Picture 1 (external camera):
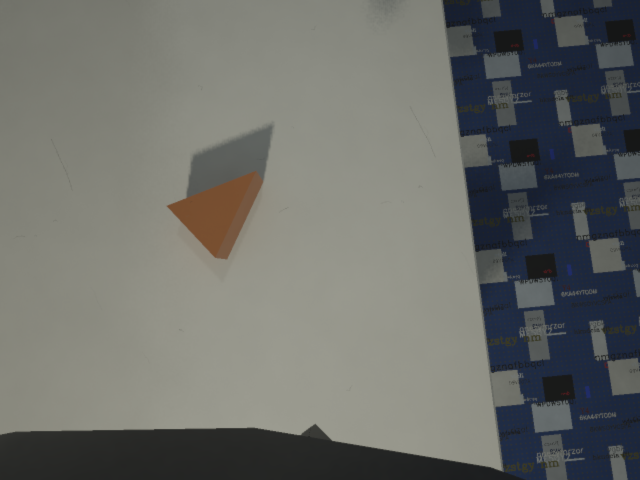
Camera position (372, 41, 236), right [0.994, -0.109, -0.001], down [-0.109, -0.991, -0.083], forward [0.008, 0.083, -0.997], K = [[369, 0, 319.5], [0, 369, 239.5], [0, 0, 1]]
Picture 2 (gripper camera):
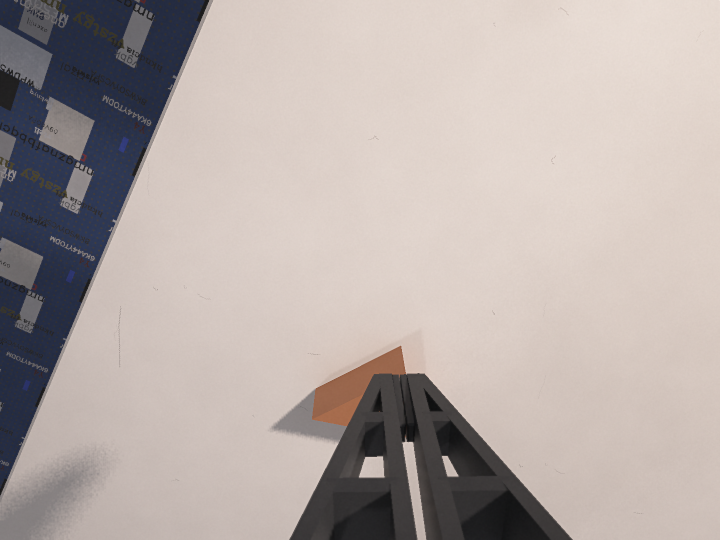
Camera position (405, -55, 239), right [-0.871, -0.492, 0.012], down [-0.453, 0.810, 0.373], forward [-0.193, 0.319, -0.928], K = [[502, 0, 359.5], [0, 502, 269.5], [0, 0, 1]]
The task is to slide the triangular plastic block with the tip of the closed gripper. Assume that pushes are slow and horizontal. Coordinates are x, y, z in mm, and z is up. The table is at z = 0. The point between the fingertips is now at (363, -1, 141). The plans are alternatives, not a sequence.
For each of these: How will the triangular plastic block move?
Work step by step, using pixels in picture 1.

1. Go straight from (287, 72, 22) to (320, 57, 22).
Center of mass: (219, 214)
Path: (169, 233) to (228, 253)
Looking along the push, its line passes 20 mm right of the center of mass.
Pushing on the right turns it counterclockwise.
Answer: It slides, and turns counterclockwise by about 25° (seen from above).

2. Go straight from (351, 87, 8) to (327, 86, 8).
Center of mass: (219, 214)
Path: (278, 200) to (240, 206)
Looking along the push, its line passes 4 mm right of the center of mass.
The fingertip meets that side 33° from head-on, so it slides along it, and the force ends up right of the center of mass.
That turns it counterclockwise.
Answer: It slides, and turns counterclockwise by about 15° (seen from above).
